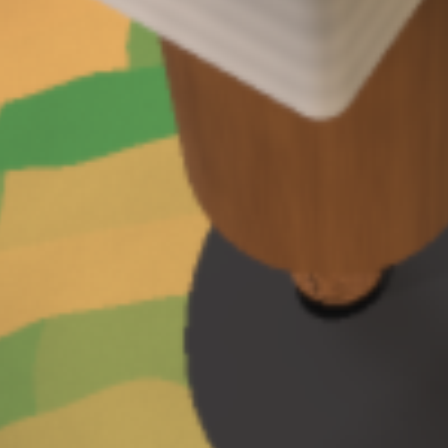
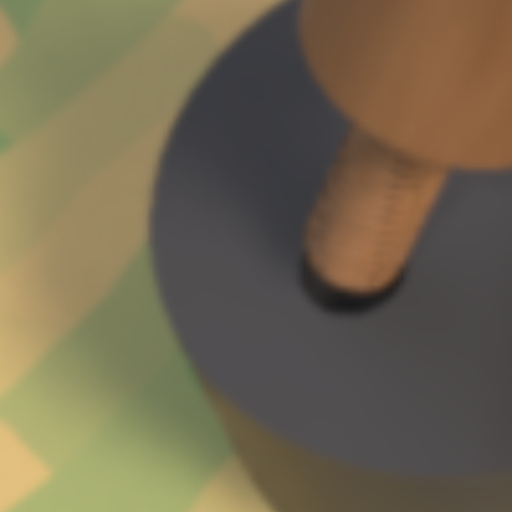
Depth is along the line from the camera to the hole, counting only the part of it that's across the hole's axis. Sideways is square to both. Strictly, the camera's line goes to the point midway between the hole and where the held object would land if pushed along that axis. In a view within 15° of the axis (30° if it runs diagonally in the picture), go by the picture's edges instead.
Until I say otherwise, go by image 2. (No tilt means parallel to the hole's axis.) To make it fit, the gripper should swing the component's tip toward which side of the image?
Right
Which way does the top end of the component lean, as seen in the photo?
Right
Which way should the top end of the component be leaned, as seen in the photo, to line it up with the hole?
Left
